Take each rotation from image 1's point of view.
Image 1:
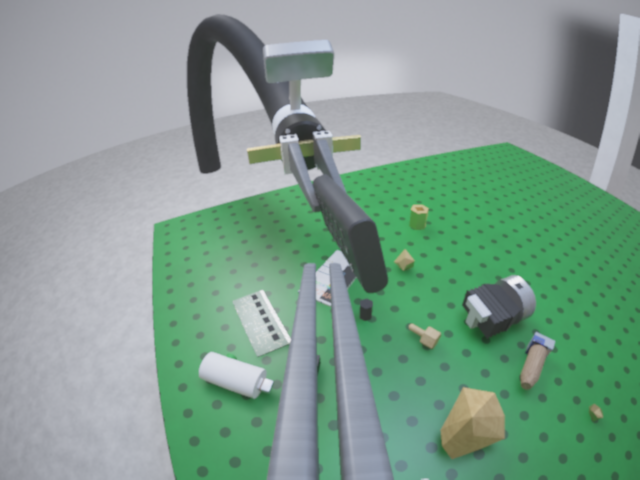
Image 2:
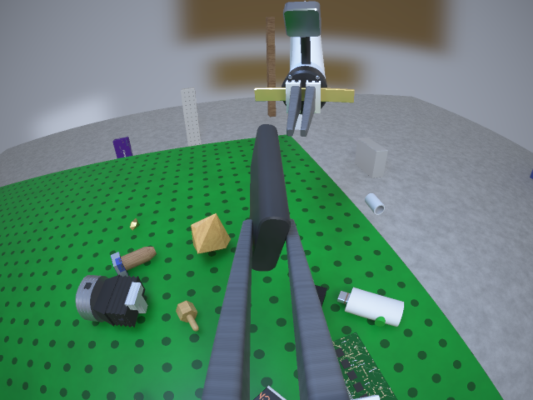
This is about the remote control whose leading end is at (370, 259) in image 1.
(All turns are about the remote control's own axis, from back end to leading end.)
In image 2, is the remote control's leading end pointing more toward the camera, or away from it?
away

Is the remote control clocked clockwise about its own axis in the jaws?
no
